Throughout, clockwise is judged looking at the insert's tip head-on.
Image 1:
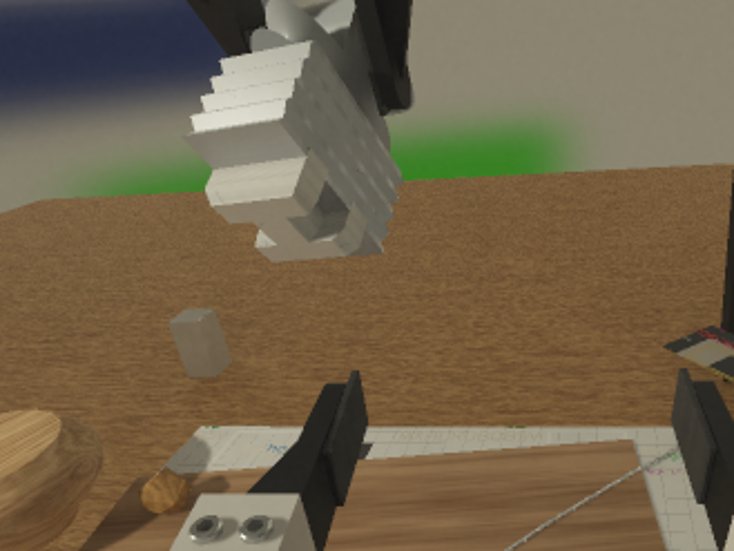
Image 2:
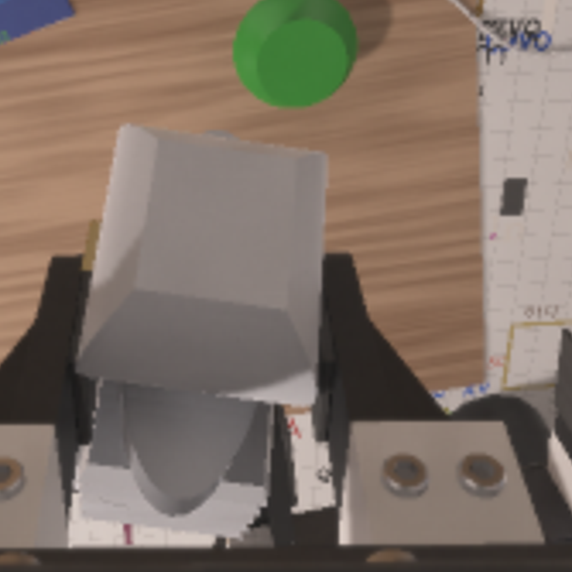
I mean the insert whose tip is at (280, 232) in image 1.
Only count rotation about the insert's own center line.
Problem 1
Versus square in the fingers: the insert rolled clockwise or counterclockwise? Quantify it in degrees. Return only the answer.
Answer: counterclockwise, 7°
